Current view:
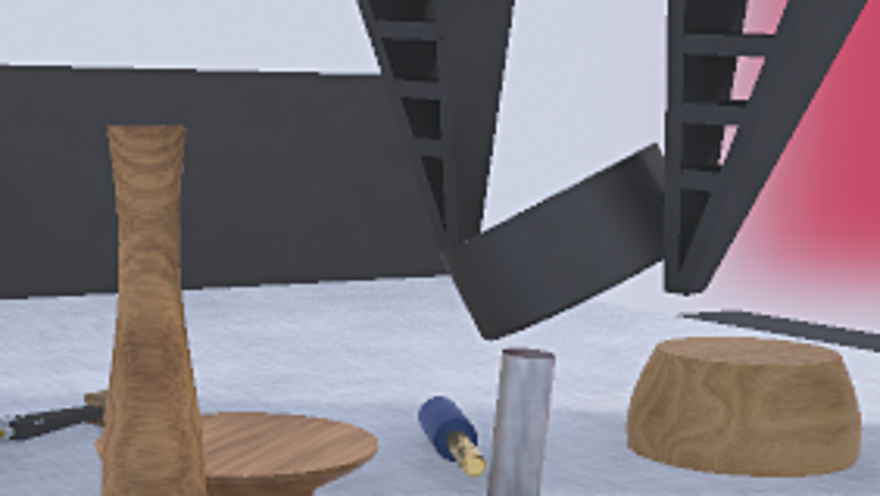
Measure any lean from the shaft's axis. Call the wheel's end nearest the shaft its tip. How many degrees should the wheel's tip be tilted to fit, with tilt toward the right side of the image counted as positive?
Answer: -33°
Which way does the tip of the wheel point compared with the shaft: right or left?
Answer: Right
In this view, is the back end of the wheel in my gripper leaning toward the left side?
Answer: Yes
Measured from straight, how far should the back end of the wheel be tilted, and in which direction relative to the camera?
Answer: 3°, toward the camera
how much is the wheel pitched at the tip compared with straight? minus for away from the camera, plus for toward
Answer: +3°
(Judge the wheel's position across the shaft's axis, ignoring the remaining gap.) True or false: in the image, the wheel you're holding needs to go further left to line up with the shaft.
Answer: True
